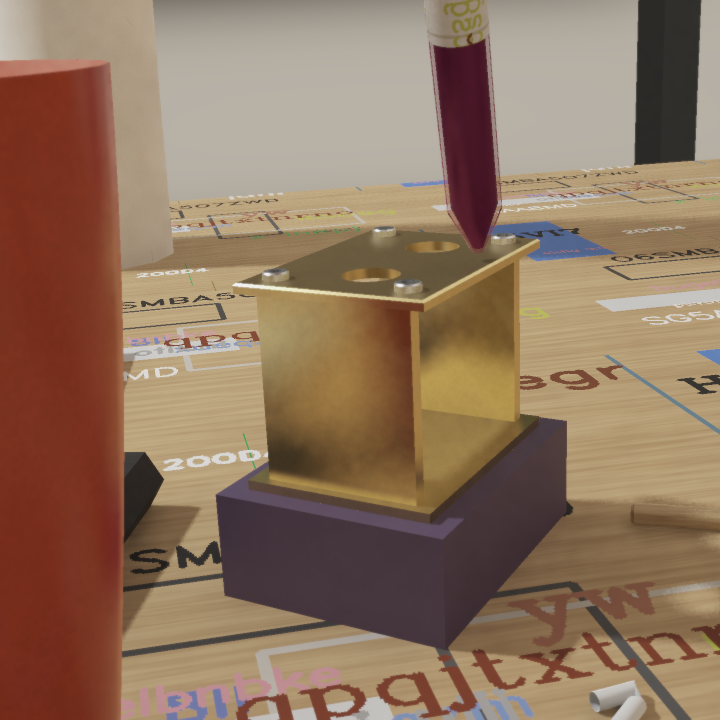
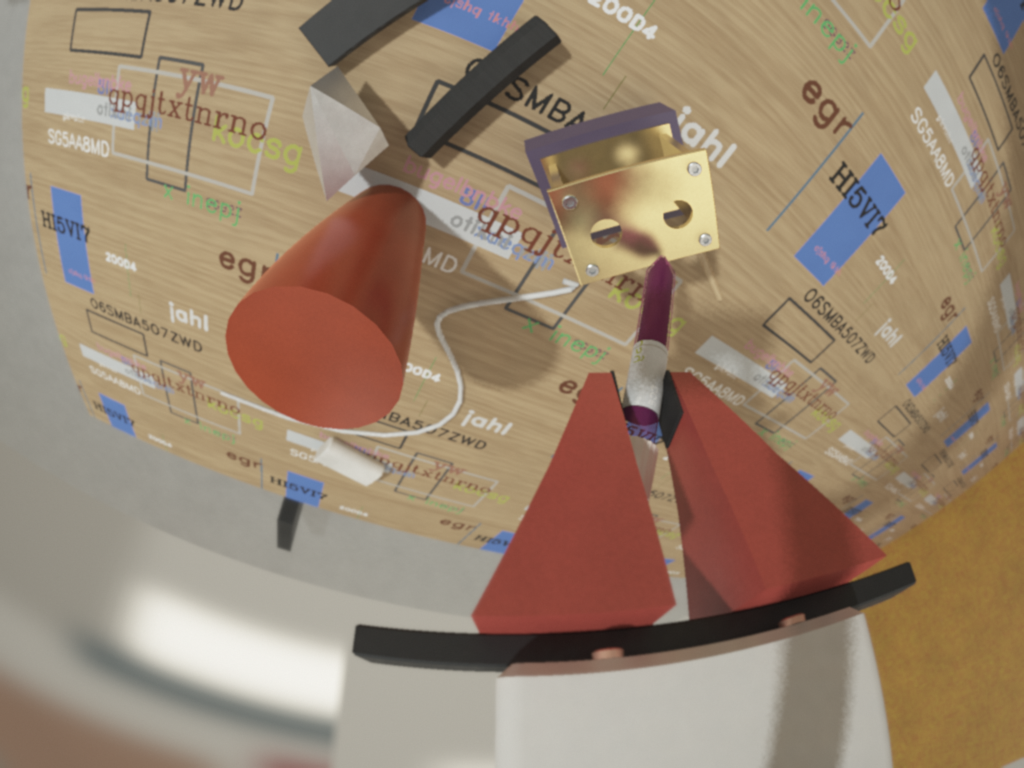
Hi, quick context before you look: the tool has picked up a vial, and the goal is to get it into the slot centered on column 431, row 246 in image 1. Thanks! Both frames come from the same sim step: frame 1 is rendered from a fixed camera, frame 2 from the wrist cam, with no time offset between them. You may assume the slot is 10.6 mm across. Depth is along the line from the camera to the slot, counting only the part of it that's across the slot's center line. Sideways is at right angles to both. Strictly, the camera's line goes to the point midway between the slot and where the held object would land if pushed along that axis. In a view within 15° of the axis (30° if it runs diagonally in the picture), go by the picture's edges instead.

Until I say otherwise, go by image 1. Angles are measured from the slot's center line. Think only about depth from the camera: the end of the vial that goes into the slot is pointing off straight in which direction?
Away from the camera
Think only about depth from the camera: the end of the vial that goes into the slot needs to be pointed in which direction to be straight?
Toward the camera
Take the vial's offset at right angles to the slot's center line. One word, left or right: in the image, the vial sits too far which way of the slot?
right
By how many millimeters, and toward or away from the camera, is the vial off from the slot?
13.4 mm toward the camera.
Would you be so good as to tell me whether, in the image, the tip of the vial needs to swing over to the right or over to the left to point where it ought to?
It needs to swing 4.1° over to the left.
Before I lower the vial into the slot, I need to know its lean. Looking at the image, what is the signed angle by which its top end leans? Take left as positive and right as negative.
4.1°
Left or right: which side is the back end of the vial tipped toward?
Left
